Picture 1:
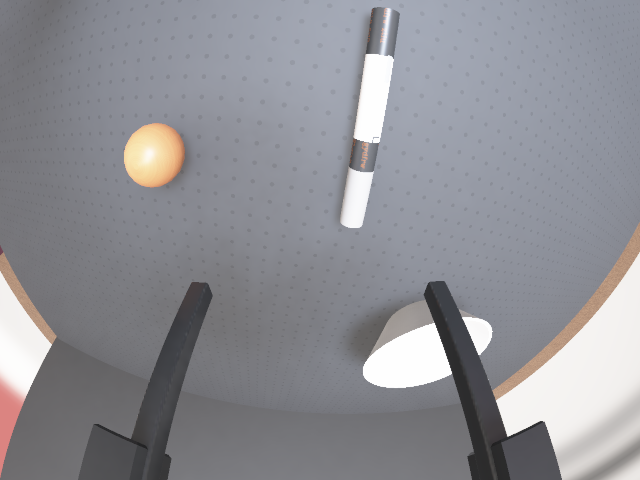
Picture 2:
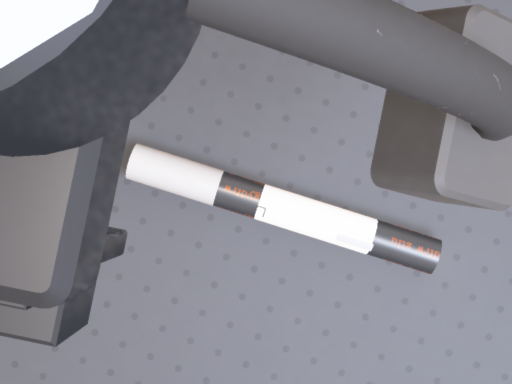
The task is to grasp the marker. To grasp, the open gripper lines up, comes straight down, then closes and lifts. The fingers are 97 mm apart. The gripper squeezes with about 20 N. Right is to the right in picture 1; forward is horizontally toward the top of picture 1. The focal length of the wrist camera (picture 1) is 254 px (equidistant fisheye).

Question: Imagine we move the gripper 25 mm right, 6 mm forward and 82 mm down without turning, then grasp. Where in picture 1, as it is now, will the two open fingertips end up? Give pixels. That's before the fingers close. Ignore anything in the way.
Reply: (282, 197) and (420, 199)

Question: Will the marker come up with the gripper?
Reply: Yes

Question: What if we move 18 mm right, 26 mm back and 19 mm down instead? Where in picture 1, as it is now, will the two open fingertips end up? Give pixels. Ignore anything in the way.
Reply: (262, 298) and (430, 294)

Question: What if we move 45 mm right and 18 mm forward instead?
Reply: (307, 260) and (513, 255)

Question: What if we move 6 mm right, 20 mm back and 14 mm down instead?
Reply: (238, 298) and (417, 296)
